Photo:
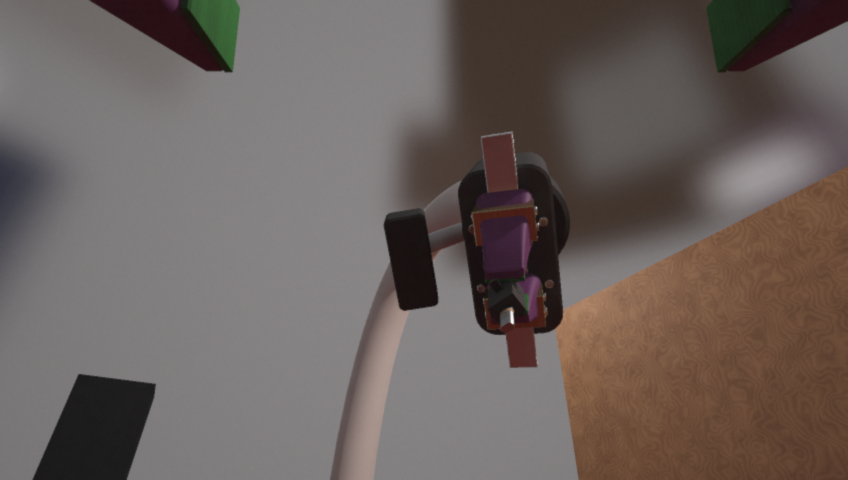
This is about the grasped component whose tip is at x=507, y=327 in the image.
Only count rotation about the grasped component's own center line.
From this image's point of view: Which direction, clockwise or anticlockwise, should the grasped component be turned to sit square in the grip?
Clockwise

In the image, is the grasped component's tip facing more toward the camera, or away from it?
Toward

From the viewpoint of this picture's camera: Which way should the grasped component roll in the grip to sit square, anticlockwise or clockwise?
Clockwise

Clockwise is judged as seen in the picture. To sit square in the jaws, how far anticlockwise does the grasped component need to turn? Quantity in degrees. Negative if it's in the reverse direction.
-30.0

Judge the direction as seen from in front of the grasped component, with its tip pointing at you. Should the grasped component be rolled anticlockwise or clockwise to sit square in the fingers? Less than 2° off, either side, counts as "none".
Clockwise
